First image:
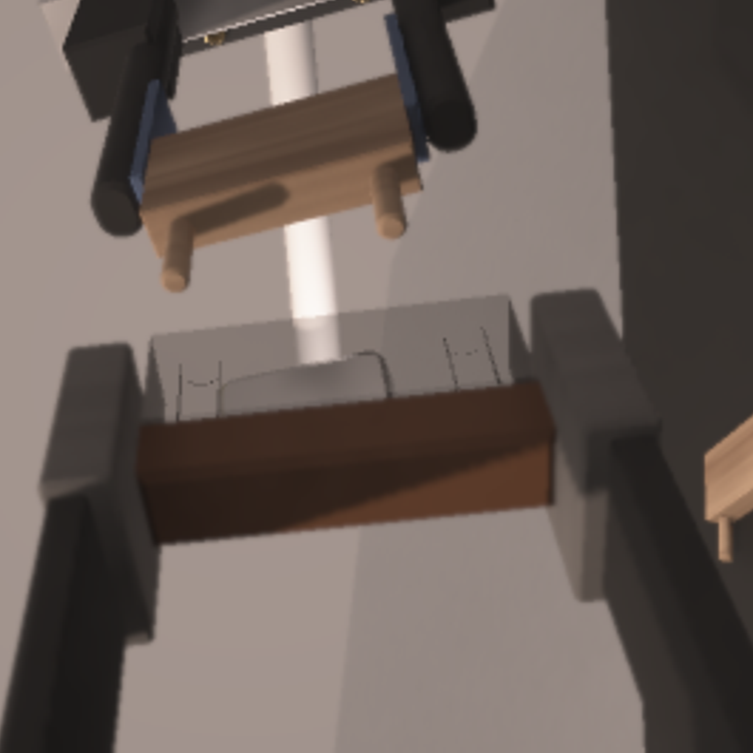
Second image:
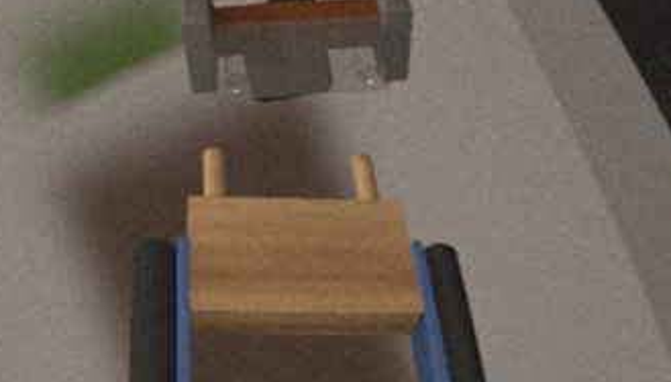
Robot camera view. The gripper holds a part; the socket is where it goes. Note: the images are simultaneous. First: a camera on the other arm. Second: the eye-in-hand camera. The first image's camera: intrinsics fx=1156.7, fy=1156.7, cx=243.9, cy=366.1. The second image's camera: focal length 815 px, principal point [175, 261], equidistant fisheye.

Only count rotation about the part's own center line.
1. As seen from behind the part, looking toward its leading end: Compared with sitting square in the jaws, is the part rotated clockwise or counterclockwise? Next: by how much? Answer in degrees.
0°

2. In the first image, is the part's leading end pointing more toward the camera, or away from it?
Toward
